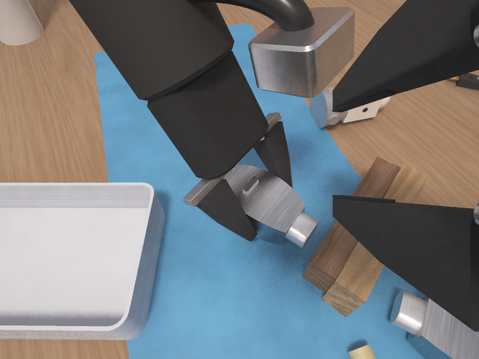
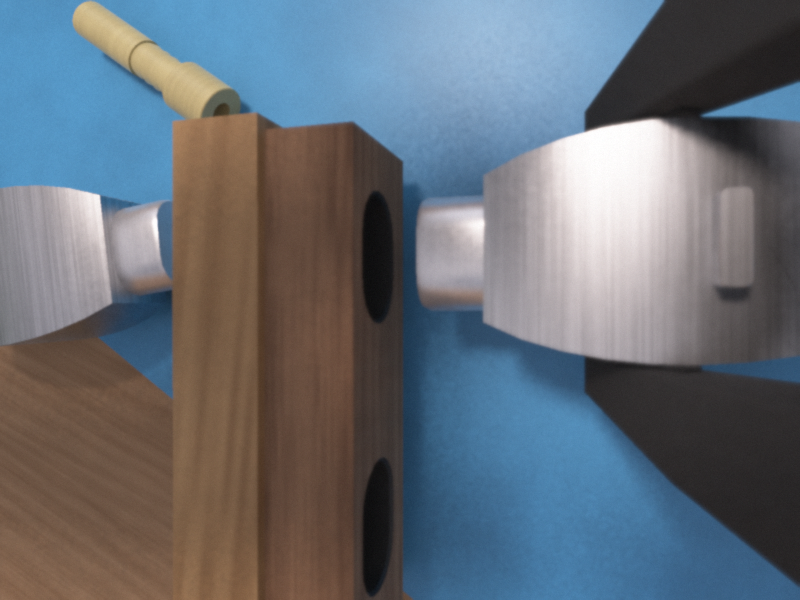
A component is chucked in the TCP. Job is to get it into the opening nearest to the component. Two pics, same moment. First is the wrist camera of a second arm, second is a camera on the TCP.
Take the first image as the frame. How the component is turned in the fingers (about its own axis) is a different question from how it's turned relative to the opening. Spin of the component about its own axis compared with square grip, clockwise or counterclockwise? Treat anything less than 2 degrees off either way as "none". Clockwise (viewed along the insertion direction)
none

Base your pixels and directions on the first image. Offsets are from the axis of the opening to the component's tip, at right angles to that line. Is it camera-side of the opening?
No.

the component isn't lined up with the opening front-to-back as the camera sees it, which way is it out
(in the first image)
back, away from the camera
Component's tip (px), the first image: (310, 235)
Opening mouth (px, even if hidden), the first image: (323, 241)
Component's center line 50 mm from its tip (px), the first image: (258, 202)
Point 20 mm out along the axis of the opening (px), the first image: (301, 227)
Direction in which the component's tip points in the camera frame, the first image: [0.80, 0.49, -0.36]
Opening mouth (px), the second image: (378, 257)
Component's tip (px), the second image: (425, 254)
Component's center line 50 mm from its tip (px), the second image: (663, 248)
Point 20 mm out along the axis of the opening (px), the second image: (464, 255)
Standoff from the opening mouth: 0.0107 m
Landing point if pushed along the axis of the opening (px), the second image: (381, 255)
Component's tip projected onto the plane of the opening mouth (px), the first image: (322, 242)

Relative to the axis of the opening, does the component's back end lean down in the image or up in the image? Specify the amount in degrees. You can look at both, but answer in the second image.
0 degrees
